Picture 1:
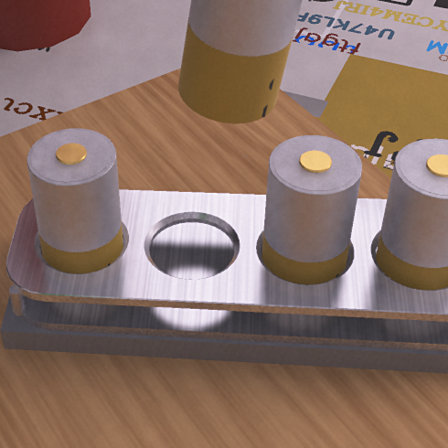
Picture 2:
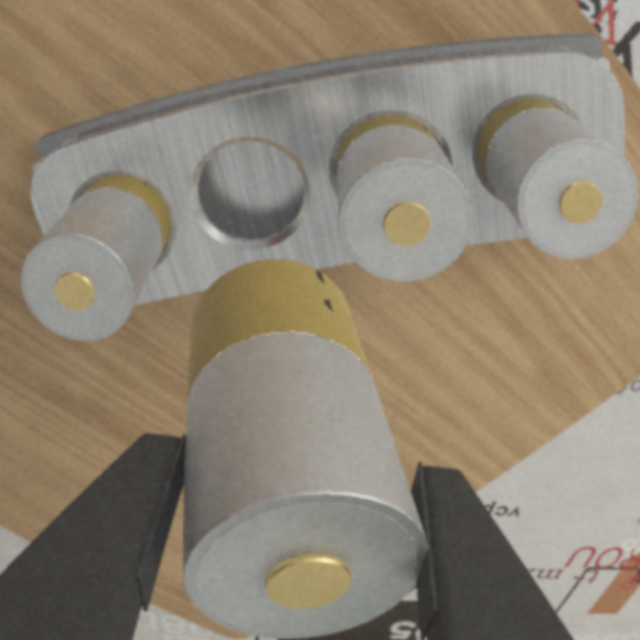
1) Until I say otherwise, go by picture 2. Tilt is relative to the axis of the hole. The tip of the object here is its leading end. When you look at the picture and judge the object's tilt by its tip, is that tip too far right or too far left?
The tip is too far left.

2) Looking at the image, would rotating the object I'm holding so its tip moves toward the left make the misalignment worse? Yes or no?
Yes

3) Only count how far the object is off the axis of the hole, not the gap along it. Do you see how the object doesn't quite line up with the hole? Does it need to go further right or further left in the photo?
It needs to go further left.
